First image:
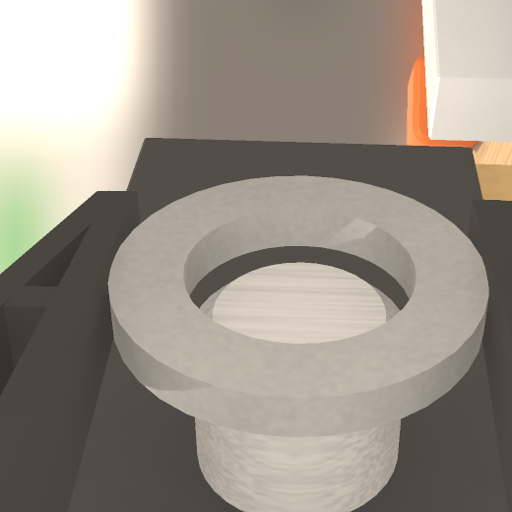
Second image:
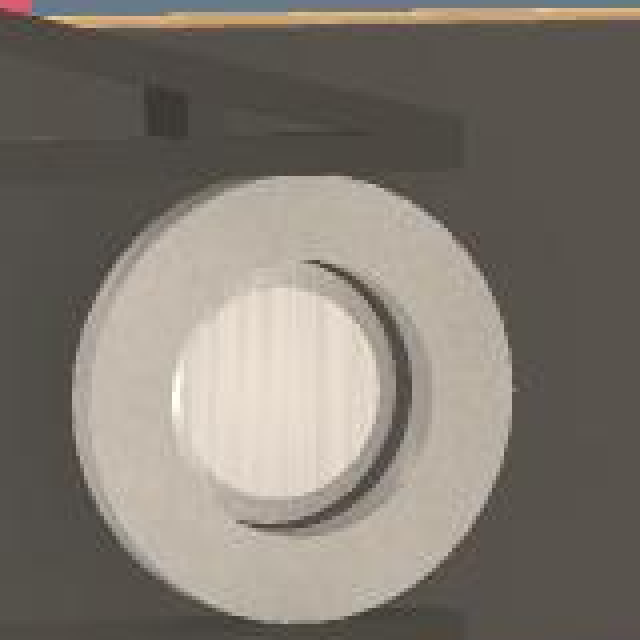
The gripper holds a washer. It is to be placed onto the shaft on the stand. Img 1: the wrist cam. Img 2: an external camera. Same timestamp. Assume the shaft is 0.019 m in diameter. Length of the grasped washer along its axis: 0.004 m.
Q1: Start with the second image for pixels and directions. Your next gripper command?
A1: It's lined up and straight, so guide it straight on.

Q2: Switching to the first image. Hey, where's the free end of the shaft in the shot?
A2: (299, 312)

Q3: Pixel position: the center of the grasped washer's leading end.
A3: (299, 308)

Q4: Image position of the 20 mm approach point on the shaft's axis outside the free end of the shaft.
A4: (302, 102)

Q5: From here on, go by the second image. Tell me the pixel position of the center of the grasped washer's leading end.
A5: (283, 393)

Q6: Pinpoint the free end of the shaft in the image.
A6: (280, 393)

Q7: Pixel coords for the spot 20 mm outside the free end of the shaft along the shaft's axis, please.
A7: (379, 420)

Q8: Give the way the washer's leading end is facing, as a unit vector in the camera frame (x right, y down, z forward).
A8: [-0.34, -0.03, 0.94]

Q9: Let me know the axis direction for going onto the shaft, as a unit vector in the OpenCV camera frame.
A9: [-0.34, -0.03, 0.94]

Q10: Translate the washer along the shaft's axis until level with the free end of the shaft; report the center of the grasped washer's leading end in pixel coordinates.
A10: (282, 392)

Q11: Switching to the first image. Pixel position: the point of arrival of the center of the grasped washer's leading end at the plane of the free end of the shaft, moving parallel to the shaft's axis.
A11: (299, 311)

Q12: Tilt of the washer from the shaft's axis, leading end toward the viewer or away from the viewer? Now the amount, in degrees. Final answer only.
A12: 0°

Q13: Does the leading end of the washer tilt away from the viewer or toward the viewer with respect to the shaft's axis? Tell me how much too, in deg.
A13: 0°
